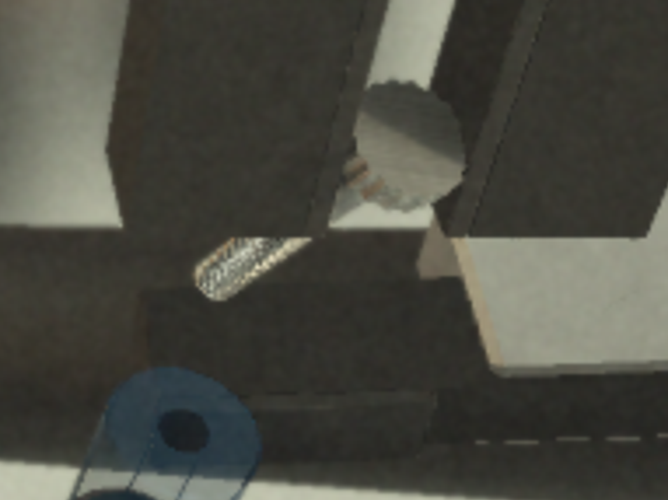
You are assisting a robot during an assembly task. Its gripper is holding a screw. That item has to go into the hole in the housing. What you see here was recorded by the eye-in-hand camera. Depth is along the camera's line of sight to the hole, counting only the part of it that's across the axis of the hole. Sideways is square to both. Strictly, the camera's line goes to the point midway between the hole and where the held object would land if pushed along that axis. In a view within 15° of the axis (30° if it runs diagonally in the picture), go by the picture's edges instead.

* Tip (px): [214, 279]
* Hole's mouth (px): [184, 430]
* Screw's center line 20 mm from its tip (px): [329, 196]
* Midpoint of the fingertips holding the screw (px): [366, 196]
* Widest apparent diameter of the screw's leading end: 46 px
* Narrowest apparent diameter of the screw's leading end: 38 px
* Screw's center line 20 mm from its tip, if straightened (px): [281, 129]
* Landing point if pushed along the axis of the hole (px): [174, 367]
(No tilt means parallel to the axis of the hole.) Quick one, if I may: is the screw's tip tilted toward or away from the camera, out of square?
Away
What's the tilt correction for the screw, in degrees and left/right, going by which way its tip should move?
16° right
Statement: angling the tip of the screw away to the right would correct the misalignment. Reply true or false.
true
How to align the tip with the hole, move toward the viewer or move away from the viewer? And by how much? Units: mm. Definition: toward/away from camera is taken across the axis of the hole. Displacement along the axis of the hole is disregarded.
Toward, 6.2 mm
